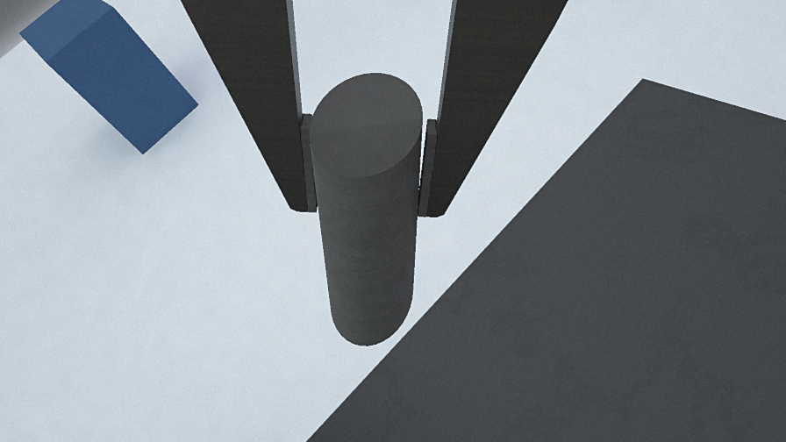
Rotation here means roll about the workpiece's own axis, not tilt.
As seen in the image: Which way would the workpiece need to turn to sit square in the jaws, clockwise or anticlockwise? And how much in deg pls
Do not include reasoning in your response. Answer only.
8.5 degrees anticlockwise
